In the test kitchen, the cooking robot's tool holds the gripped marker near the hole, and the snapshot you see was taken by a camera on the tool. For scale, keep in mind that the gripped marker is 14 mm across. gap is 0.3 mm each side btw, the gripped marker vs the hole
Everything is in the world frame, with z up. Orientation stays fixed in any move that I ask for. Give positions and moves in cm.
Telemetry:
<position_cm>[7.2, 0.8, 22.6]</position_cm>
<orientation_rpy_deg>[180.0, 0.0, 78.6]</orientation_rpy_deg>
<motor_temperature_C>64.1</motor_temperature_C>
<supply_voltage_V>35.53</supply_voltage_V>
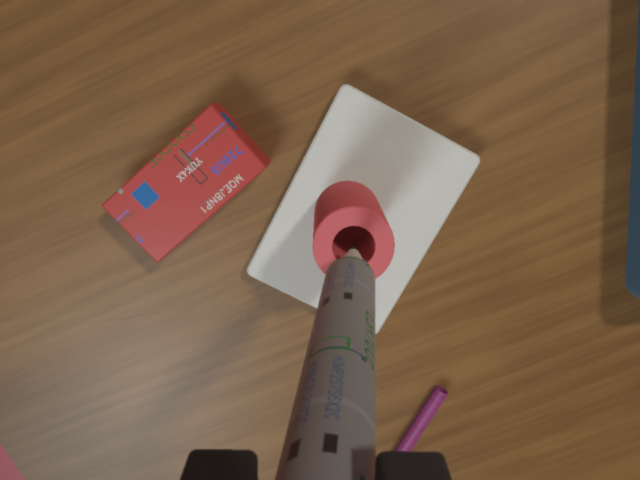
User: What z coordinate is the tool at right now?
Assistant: 22.6

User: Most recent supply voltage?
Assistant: 35.53 V
